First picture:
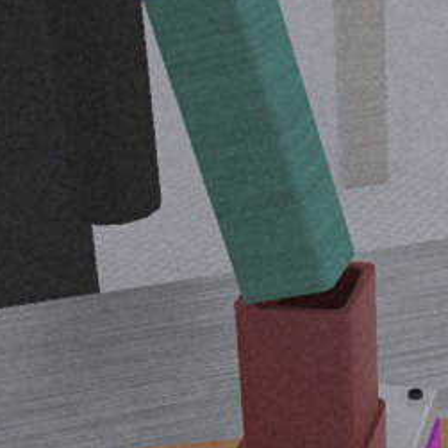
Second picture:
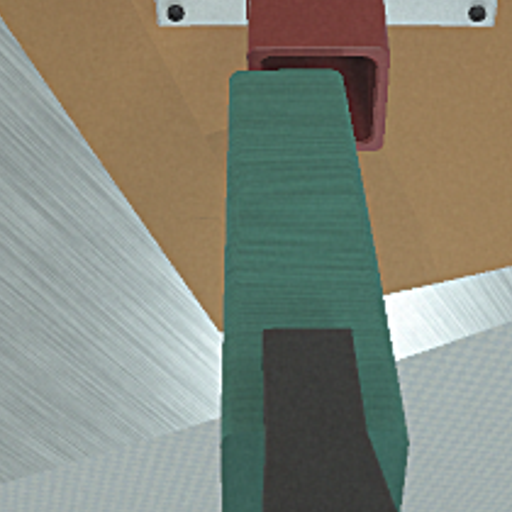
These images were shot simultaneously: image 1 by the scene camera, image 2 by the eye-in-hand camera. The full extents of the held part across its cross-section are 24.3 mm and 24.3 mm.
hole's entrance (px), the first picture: [306, 283]
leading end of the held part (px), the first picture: [300, 277]
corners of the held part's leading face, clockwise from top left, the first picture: [273, 265], [357, 250], [330, 289], [241, 304]
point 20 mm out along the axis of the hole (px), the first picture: [303, 213]
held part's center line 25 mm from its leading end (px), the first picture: [271, 186]
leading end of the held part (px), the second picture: [285, 121]
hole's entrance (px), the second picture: [317, 102]
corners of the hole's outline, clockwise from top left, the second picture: [260, 58], [376, 58], [371, 143], [262, 143]
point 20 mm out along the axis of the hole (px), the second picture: [319, 165]
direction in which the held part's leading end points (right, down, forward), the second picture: [0.00, -0.55, 0.84]
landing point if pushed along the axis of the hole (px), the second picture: [285, 104]
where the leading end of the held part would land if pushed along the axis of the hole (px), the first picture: [301, 295]

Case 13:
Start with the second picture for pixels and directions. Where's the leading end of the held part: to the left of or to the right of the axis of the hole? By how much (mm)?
7 mm left

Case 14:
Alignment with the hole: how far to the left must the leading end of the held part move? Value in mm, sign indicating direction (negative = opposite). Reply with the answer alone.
-7

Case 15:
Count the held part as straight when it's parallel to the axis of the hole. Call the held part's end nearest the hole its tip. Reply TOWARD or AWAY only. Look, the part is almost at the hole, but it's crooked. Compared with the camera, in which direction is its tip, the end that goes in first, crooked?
AWAY

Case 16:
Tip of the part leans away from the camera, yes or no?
Yes

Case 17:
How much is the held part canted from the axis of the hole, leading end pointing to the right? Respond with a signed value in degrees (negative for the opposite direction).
-2

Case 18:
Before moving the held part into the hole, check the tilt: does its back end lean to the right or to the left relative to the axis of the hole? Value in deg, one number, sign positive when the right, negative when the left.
2

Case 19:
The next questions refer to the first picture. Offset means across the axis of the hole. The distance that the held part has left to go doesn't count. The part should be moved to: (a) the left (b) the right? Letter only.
b

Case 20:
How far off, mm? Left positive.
1 mm

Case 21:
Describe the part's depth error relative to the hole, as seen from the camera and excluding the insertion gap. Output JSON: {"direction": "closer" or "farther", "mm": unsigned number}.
{"direction": "closer", "mm": 7}

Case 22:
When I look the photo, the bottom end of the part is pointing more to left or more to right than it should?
right

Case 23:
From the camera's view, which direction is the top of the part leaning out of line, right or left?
Left
